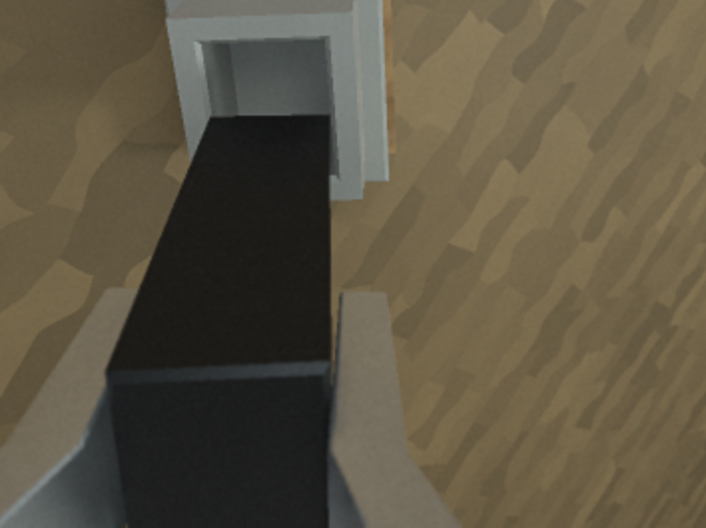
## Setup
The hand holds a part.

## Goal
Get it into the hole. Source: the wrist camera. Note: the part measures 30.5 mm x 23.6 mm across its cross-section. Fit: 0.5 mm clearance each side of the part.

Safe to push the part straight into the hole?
Not yet. Tilt the part's tail end 3 deg left and 5 deg away from the camera, pivoting on its tip. Roll it 3 deg counterclockwise, as seen from its tail end. Shift the part 4 mm left and 13 mm toward the camera. Then push it straight in.
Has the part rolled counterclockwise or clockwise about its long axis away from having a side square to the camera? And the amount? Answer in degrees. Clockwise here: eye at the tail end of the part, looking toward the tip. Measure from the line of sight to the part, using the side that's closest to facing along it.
10 deg counterclockwise
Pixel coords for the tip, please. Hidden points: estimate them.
(273, 180)
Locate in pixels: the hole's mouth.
(270, 114)
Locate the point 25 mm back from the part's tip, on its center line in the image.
(261, 254)
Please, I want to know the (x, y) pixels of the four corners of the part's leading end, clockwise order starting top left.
(215, 118), (325, 116), (326, 238), (224, 241)
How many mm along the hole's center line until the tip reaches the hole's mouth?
3 mm
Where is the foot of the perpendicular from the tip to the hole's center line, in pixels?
(267, 122)
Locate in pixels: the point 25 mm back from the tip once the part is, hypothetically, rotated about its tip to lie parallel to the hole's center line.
(251, 262)
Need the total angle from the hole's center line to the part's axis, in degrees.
6
